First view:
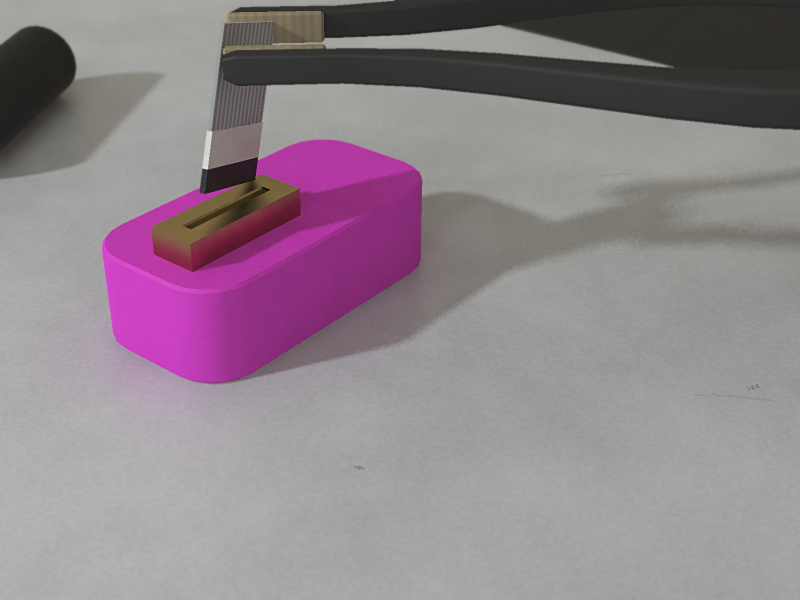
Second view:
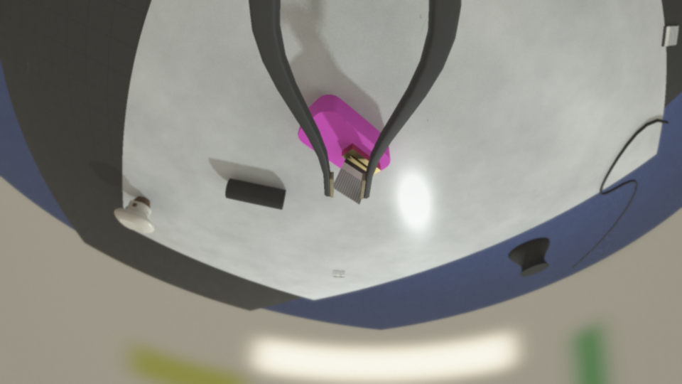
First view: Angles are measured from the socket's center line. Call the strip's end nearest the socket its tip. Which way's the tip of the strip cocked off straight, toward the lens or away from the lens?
Toward
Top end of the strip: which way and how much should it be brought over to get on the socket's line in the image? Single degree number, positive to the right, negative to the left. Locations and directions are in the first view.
-11°
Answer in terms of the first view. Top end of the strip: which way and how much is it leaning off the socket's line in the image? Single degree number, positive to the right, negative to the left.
11°
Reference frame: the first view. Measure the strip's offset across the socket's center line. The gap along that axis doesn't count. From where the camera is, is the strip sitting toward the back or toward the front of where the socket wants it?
back
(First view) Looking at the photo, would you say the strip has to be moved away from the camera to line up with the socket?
No
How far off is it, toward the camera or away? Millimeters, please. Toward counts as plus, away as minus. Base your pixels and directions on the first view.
-2.4 mm
